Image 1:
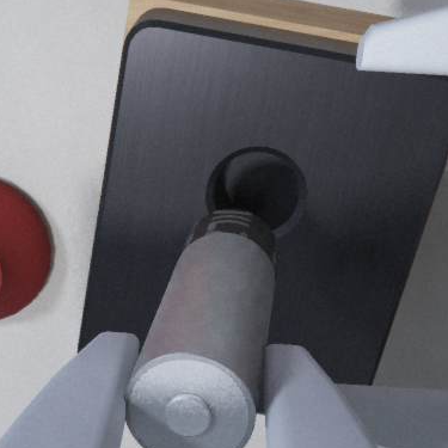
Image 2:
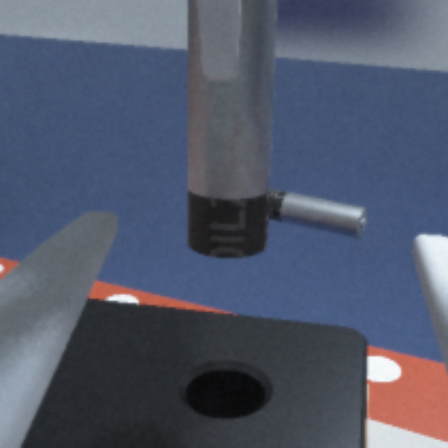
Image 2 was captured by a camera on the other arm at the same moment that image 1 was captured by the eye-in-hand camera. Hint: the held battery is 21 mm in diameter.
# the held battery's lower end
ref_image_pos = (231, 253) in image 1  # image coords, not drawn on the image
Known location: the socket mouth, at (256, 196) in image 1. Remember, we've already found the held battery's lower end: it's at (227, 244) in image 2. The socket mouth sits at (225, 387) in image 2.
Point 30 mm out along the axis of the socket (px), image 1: (258, 236)
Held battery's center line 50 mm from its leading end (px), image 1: (203, 355)
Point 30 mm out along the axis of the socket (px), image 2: (226, 294)
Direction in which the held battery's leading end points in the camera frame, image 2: [-0.01, 0.94, 0.33]
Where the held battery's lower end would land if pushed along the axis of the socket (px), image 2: (226, 374)
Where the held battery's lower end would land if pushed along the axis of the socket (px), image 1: (232, 195)

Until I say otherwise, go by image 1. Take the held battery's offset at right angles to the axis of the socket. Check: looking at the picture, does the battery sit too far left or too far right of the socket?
Too far left

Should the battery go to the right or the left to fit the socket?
It should go to the right.

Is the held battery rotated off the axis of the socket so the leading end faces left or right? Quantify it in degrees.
Right, 5.3 deg

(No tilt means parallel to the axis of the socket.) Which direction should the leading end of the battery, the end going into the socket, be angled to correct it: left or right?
left

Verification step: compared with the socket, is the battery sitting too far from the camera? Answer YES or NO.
NO

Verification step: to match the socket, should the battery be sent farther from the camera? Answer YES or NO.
YES

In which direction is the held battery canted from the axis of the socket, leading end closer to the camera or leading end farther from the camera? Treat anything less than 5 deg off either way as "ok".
ok

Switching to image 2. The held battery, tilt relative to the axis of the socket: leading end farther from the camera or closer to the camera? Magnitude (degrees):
Closer, 5.3 deg
